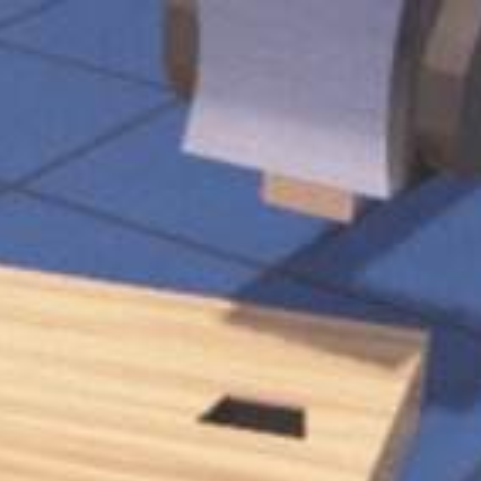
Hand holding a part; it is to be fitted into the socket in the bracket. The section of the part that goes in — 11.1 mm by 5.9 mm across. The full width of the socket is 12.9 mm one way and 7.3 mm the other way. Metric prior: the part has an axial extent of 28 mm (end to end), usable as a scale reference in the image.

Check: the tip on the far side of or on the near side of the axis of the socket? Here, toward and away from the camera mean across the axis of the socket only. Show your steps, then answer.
Tip at (317, 203), socket at (258, 415)
Gap along the axis ≈ 23.0 mm
Pushed straight in, it lands at (305, 385)
Its miss has a component of 31.6 px to the far side
Scale that way ≈ 4.12 px/mm
Offset = 31.6 / 4.12 = 7.7 mm
Answer: far side
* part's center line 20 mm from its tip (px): (330, 16)
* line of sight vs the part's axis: 67 degrees
